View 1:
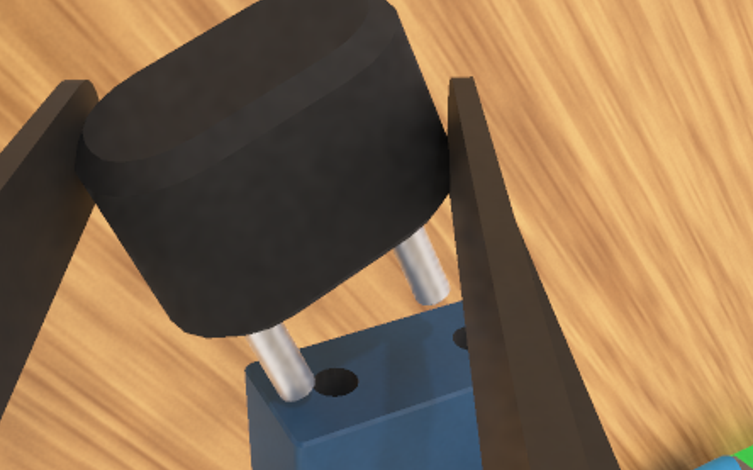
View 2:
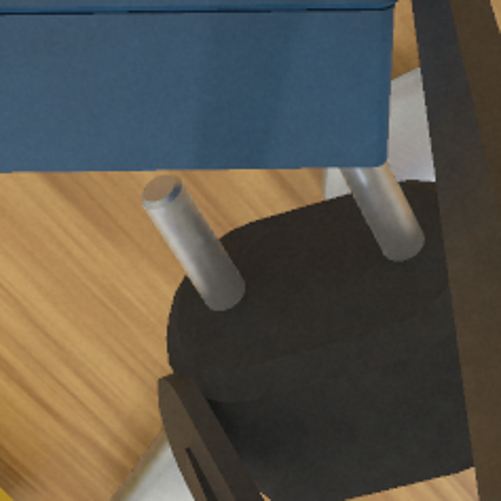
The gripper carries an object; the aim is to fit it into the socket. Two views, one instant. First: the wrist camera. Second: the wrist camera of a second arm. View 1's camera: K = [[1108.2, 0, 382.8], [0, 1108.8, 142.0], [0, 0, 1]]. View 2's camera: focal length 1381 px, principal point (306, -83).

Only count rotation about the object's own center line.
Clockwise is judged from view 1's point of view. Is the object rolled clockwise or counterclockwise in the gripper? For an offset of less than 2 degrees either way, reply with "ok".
Counterclockwise

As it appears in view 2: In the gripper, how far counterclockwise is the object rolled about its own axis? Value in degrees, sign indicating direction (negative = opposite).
-29

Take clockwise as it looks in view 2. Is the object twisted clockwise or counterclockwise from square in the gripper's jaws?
Clockwise

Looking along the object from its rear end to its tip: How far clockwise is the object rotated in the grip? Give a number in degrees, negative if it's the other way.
-29
